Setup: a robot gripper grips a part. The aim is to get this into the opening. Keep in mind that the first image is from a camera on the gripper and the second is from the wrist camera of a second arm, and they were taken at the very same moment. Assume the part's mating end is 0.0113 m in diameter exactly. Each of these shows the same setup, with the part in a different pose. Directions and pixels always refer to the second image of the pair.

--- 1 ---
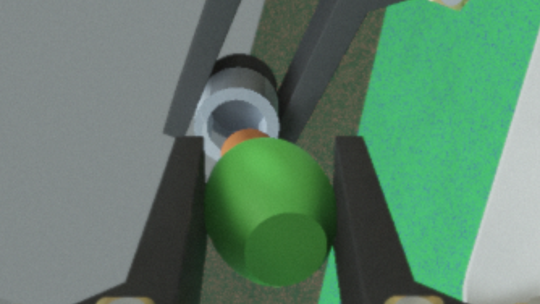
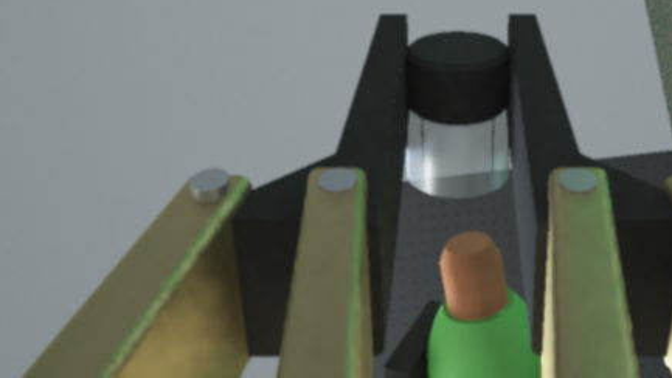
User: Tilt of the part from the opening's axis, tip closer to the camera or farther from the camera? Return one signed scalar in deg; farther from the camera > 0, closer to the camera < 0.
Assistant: +4.7
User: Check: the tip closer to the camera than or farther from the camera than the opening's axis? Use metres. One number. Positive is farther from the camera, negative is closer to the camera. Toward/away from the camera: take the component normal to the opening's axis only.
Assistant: -0.0019
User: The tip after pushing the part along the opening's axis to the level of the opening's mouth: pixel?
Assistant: (468, 176)

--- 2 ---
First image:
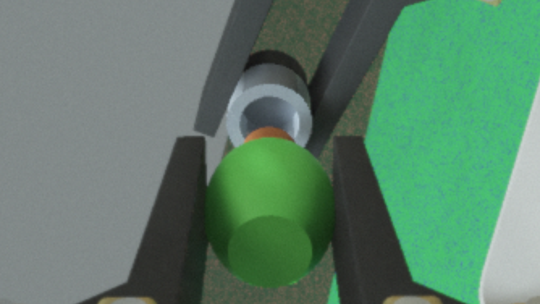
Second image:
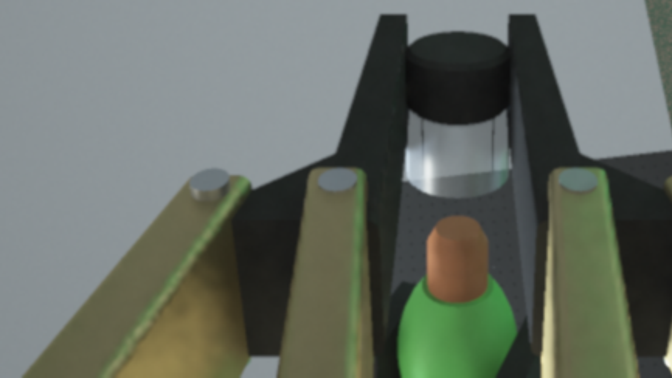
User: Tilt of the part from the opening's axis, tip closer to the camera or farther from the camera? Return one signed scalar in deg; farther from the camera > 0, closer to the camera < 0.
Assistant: 0.0
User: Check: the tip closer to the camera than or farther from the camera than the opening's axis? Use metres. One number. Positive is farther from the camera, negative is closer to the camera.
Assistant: 0.0000
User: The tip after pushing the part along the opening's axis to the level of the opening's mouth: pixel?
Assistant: (457, 171)

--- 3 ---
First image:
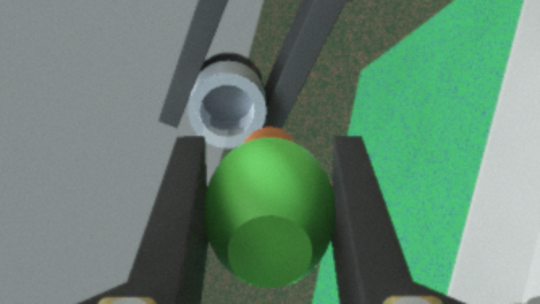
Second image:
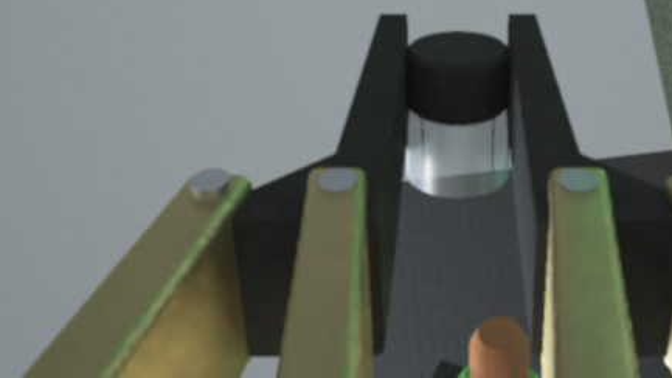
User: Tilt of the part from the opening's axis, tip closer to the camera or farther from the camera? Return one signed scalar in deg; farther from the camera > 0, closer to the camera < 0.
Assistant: -6.3
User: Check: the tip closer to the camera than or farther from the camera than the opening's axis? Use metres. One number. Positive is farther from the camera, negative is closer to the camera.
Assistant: -0.0045
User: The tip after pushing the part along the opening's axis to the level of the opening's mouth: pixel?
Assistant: (502, 184)
